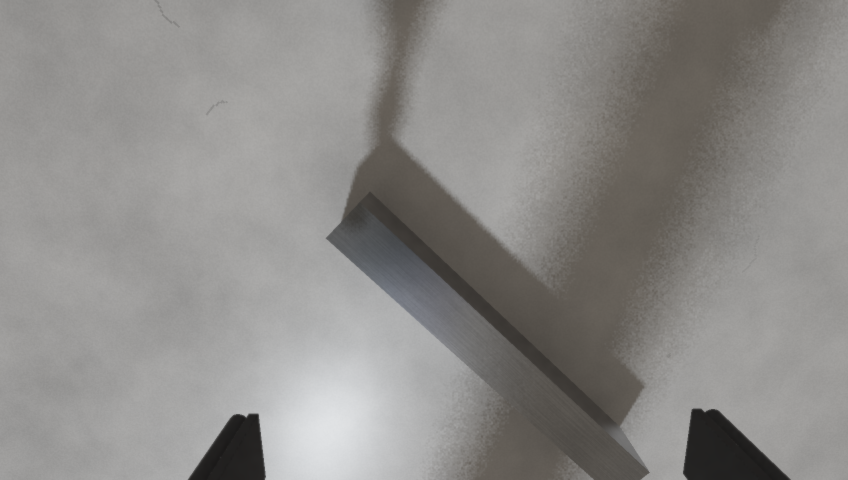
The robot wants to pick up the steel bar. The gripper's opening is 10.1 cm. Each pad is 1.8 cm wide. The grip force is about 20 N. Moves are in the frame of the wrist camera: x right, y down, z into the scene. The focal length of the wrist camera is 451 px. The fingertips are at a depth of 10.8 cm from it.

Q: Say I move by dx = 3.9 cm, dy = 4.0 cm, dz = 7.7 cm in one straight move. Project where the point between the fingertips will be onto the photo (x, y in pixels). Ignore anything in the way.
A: [549, 454]

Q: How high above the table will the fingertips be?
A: 2.4 cm

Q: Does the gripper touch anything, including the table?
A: No.

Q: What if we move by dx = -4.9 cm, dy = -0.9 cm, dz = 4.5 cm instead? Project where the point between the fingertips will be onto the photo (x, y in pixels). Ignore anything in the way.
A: [313, 357]

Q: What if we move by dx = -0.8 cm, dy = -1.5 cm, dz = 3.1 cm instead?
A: [435, 350]

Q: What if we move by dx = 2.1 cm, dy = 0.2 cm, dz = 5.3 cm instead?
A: [516, 382]
